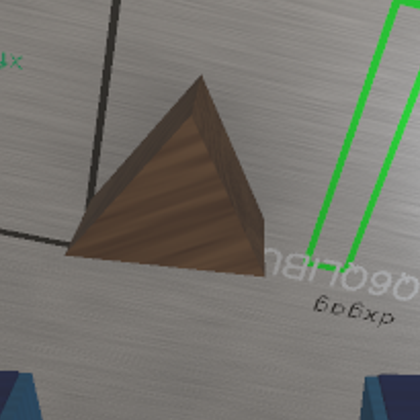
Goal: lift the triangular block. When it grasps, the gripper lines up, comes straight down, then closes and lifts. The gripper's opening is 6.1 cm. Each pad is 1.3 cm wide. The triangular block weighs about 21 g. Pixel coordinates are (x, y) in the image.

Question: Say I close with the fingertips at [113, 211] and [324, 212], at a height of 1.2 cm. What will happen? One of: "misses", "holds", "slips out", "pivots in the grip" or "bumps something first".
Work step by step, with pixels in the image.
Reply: Way in: a finger hits the triangular block at [89, 227].
Answer: bumps something first
